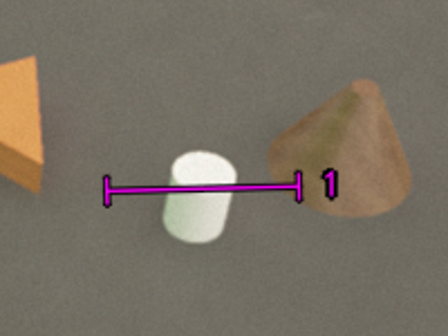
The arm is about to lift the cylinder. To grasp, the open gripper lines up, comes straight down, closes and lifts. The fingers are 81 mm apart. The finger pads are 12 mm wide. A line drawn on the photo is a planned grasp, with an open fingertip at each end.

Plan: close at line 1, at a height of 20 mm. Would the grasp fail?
No.
